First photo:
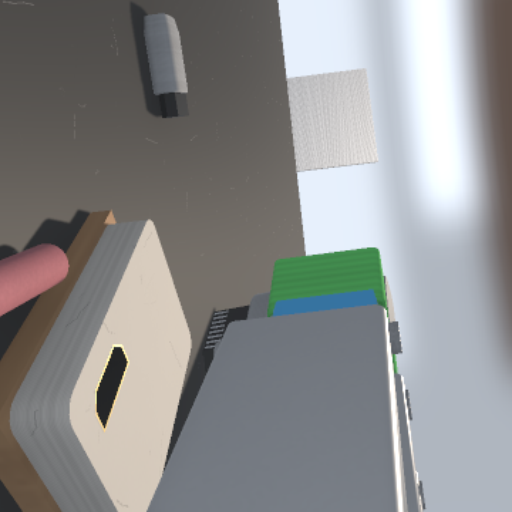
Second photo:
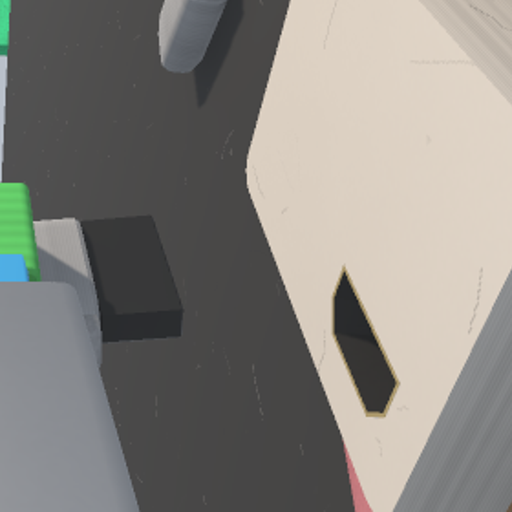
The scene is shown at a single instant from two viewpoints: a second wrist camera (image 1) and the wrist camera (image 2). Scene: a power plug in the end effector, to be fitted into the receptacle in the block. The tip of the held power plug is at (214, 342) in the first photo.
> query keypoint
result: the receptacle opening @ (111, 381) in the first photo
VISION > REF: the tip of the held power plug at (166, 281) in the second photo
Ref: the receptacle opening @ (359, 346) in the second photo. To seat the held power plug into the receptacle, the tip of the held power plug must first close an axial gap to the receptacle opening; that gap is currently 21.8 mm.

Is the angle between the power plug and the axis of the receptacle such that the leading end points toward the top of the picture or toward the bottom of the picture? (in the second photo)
up
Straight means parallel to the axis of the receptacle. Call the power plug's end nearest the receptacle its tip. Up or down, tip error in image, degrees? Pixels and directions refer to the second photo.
Up 9.2°
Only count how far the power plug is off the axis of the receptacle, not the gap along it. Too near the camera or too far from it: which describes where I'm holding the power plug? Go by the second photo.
Too far from it.
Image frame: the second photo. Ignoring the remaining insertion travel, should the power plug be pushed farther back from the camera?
No.
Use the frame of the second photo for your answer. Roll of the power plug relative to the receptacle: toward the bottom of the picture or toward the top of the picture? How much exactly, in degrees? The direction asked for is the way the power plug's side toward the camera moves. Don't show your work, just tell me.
down, 0.2 degrees
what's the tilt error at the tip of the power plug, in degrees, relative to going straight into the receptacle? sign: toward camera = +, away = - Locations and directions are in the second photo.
+3.4°
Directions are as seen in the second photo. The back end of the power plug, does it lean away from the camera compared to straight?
Yes
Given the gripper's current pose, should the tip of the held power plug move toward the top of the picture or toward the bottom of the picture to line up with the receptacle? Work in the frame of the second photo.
down
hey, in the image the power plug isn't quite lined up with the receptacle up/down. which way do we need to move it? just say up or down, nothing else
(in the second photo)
down
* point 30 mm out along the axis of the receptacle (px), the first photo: (245, 366)
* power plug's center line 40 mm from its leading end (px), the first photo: (382, 312)
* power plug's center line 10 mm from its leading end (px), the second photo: (88, 287)
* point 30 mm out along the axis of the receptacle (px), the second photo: (109, 325)
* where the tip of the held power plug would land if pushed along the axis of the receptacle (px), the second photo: (337, 295)
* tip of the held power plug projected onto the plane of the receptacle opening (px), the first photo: (122, 352)
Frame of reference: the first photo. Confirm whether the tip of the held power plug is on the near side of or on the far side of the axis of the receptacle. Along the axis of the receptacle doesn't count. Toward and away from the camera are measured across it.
far side
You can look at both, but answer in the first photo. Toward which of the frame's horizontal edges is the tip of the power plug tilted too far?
Toward the bottom edge
